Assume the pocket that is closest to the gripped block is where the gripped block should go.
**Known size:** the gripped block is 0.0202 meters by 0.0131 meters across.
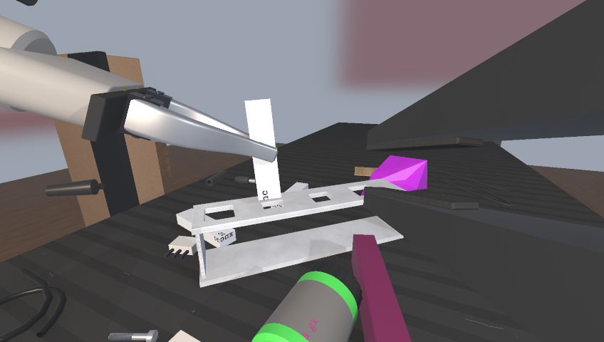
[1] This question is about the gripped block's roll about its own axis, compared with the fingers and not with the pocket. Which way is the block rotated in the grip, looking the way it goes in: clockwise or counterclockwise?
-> clockwise

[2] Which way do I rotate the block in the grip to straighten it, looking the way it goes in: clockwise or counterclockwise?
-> counterclockwise

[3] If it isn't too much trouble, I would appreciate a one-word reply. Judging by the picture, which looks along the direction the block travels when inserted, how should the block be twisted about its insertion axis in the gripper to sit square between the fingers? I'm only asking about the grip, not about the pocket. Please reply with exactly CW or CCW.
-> CCW

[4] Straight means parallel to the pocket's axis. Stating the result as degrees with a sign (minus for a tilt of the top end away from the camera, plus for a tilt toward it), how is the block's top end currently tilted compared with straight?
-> -3°

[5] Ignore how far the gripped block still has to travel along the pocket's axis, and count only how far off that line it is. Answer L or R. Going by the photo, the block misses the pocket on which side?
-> L

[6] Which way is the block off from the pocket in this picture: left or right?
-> left

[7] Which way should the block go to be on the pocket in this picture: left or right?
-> right

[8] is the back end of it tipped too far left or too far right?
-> left

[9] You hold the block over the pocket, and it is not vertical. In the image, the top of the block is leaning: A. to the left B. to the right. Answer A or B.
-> A

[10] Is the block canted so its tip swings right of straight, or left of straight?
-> Right

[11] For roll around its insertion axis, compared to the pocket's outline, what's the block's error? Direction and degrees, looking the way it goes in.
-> Clockwise 11°

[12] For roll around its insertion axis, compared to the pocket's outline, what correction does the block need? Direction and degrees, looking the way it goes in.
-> Counterclockwise 11°

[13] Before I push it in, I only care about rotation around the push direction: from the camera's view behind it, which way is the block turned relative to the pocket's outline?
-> Clockwise
